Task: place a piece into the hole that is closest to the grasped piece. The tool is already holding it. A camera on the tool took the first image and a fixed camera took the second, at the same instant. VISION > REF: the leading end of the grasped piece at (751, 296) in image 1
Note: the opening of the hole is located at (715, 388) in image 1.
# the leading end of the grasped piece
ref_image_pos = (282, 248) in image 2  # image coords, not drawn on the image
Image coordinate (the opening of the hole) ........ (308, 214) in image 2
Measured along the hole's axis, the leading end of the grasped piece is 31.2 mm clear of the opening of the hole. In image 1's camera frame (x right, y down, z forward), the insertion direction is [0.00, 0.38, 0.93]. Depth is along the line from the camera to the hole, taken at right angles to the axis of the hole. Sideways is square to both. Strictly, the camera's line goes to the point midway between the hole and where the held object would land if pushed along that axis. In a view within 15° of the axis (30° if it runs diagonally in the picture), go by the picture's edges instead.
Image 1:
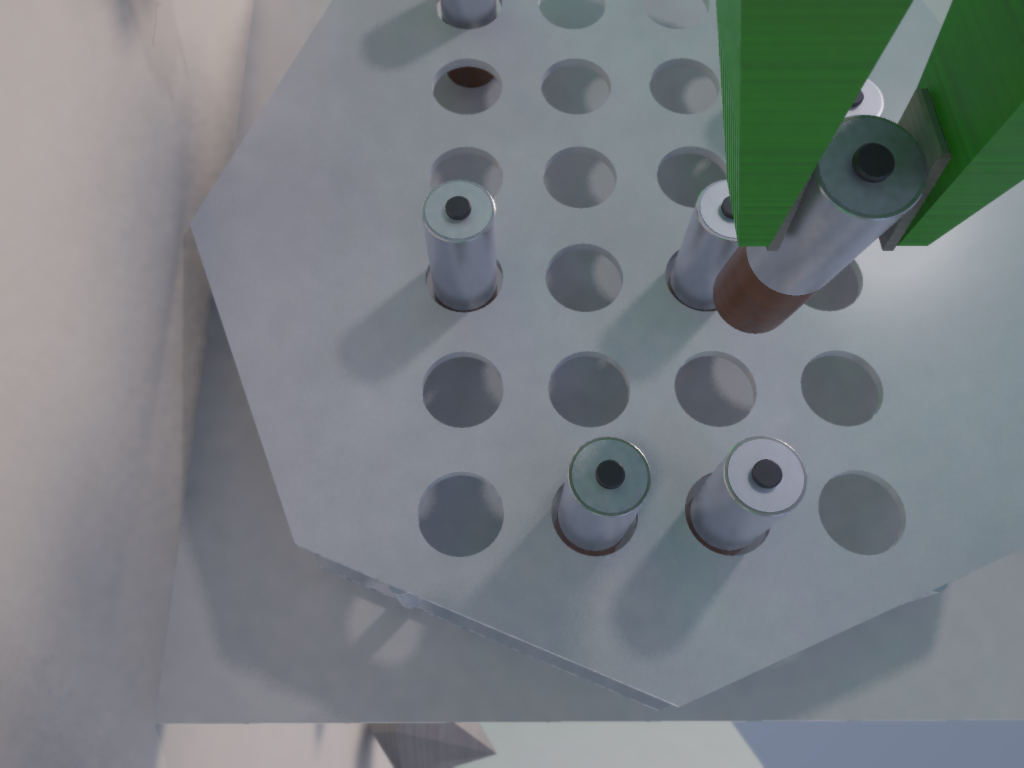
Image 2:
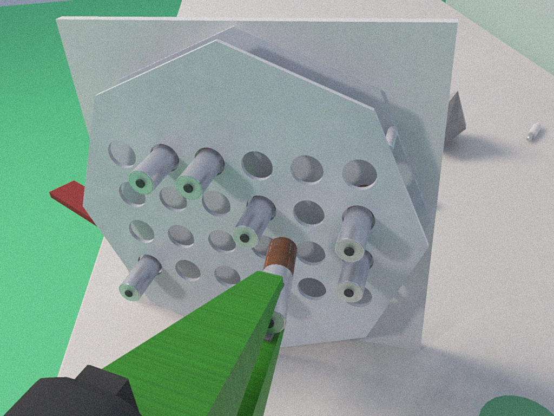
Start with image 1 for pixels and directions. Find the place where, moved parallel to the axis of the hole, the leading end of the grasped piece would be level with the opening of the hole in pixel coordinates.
(713, 365)
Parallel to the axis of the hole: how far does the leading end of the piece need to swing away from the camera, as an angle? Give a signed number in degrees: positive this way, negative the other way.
-7
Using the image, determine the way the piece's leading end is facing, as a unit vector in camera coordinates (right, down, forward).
[-0.02, 0.22, 0.97]
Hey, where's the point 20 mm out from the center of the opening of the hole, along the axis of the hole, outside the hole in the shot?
(739, 348)
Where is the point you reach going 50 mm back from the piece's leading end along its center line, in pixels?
(871, 165)
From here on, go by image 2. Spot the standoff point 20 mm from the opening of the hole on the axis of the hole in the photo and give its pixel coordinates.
(299, 236)
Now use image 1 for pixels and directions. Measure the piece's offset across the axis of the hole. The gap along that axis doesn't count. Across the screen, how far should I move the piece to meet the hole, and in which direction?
2.9 mm to the right
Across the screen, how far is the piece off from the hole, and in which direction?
2.9 mm to the left
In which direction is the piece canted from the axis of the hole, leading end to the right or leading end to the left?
Left
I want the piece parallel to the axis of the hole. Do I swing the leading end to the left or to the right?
Right
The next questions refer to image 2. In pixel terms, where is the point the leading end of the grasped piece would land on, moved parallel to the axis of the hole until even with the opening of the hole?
(299, 213)
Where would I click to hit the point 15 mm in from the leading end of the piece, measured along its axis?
(279, 267)
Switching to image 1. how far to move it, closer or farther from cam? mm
closer, 4.4 mm
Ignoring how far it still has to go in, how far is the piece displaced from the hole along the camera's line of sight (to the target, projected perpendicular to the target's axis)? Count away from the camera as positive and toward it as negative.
+4.4 mm
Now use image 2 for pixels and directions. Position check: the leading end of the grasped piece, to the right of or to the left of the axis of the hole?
Left
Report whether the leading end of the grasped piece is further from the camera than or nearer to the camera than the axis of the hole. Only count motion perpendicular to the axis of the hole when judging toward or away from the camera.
Further
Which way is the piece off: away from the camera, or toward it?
away
